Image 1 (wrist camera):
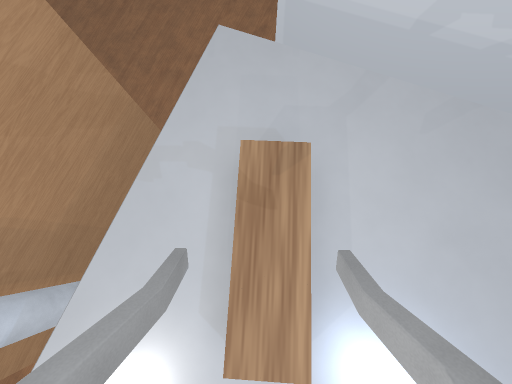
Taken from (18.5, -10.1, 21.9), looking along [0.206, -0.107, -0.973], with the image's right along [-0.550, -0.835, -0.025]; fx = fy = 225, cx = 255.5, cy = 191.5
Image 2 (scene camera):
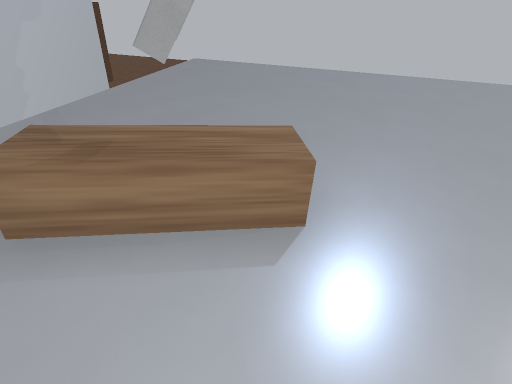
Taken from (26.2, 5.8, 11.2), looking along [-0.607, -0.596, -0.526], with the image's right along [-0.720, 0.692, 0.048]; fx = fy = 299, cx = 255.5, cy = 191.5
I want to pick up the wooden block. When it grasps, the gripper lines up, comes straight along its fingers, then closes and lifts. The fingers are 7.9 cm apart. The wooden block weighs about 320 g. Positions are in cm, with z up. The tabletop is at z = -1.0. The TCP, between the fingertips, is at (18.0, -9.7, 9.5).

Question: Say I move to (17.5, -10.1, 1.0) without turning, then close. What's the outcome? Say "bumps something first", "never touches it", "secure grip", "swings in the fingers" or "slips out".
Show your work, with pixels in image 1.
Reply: Open fingertips: (223, 254) and (312, 255)
Their height above the table: 2.0 cm
Way in: clear.
The fingers overlap it by 3.5 cm from their tips.
Width at the pads: 6.1 cm
Once gripped, the pads press on it head-on.
Weight: about 320 g
Center of mass: (270, 247)
The pads can hold that.
Answer: secure grip

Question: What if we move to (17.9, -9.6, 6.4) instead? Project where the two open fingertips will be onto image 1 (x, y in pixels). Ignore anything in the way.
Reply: (202, 257) and (321, 258)

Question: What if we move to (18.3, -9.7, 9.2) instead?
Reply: (186, 252) and (330, 254)

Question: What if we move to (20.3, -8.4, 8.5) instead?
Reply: (154, 235) and (288, 237)

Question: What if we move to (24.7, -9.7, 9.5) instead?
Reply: (132, 160) and (265, 160)

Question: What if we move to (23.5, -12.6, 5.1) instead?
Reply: (203, 173) and (304, 173)

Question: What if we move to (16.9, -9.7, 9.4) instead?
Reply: (197, 275) and (348, 277)

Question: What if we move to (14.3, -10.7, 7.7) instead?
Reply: (243, 301) and (380, 304)

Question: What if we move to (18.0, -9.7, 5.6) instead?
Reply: (205, 254) and (317, 255)
